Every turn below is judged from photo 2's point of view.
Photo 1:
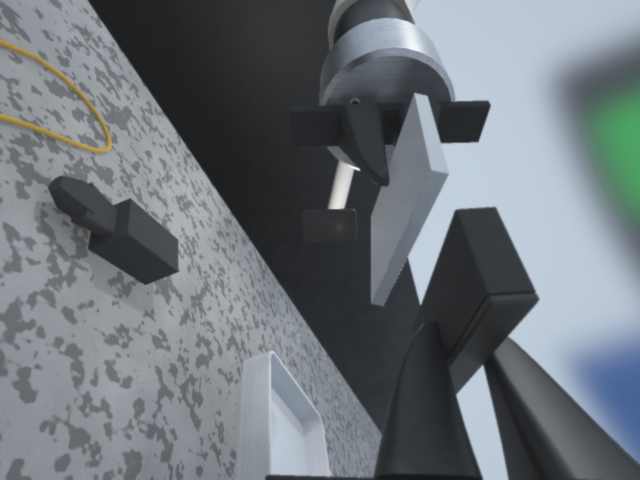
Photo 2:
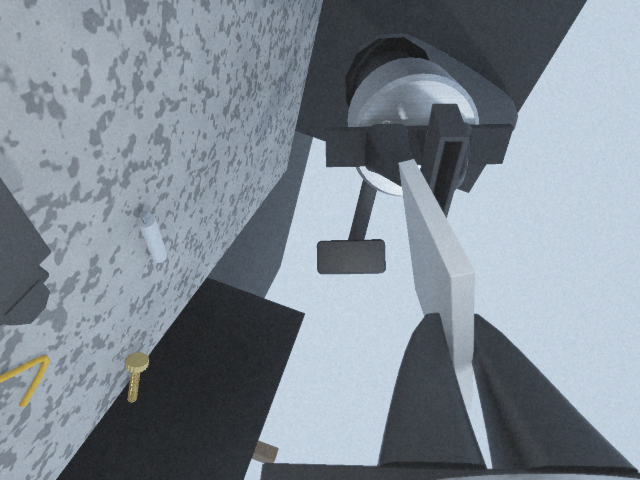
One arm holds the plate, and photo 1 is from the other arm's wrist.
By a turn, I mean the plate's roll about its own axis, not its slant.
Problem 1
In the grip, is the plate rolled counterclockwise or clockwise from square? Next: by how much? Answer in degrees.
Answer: Counterclockwise, 12.3 degrees
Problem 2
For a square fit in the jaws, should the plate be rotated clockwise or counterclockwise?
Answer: Clockwise
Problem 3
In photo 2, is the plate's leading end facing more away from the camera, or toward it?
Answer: Away
